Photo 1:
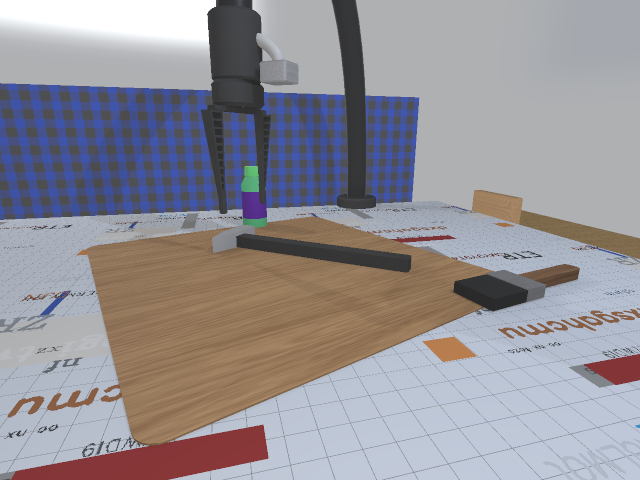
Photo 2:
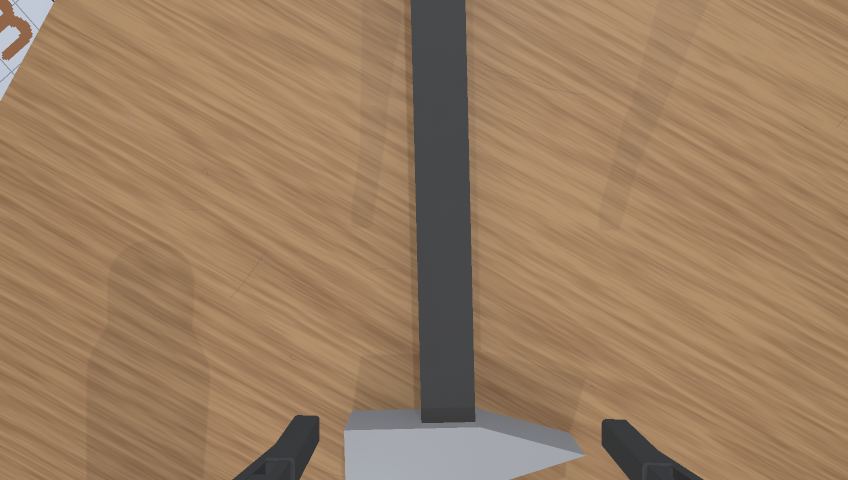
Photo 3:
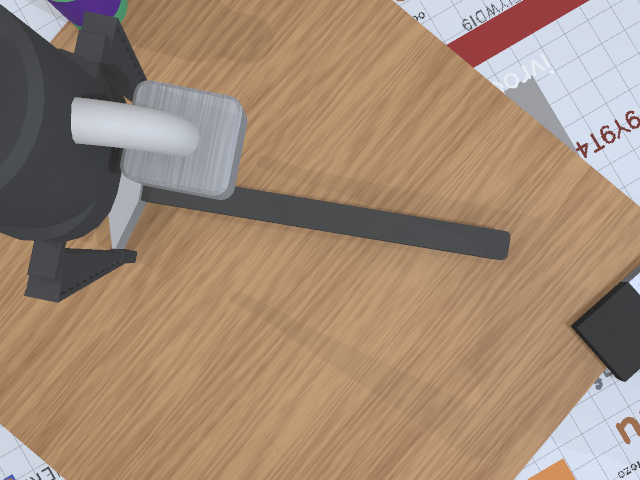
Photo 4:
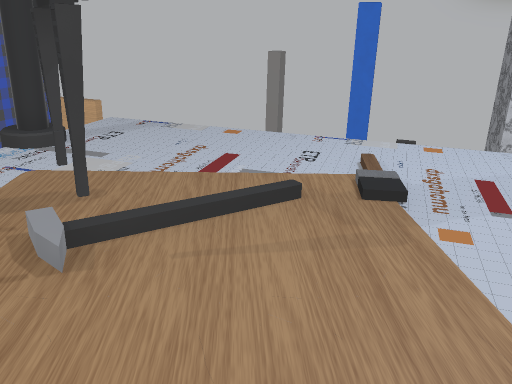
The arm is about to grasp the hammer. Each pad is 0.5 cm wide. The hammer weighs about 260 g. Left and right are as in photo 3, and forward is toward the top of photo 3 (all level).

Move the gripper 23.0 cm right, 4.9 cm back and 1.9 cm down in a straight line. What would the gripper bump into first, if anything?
Nothing
